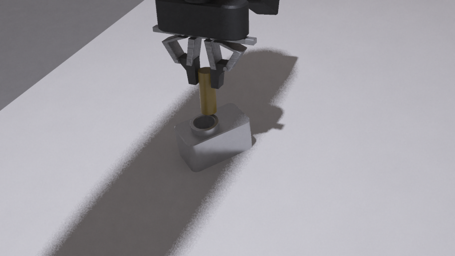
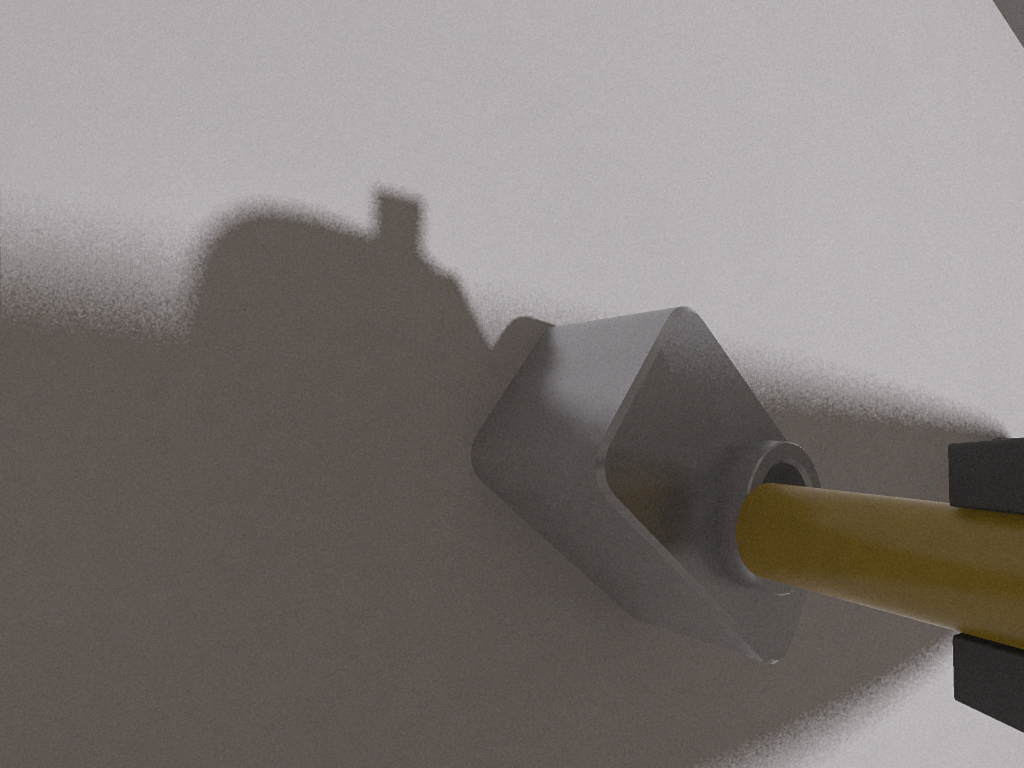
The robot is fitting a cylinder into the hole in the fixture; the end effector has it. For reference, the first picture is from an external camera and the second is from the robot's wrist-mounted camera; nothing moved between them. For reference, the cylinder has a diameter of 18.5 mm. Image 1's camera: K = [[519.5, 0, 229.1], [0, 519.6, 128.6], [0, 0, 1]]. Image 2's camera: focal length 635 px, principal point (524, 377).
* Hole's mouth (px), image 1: (204, 121)
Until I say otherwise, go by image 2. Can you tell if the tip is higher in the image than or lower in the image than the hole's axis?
Lower
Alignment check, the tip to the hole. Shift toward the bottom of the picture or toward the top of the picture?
Up
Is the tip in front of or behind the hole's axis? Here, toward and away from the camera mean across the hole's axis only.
In front
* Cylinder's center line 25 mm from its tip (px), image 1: (207, 91)
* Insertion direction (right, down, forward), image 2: [-0.63, 0.04, 0.78]
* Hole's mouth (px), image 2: (787, 517)
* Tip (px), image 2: (768, 530)
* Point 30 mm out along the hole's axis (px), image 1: (200, 100)
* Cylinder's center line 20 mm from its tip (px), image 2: (866, 548)
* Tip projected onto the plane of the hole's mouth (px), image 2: (750, 527)
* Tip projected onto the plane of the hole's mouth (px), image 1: (209, 114)
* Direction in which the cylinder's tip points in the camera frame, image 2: [-0.49, 0.05, 0.87]
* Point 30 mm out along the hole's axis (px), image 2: (945, 538)
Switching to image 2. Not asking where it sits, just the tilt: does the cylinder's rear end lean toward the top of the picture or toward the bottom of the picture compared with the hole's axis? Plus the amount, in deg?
2° down
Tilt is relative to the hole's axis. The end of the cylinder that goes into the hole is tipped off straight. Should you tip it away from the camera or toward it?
toward
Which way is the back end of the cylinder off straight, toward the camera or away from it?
Toward the camera, by 9°.
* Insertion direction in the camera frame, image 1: [0.10, 0.77, 0.63]
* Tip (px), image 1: (208, 111)
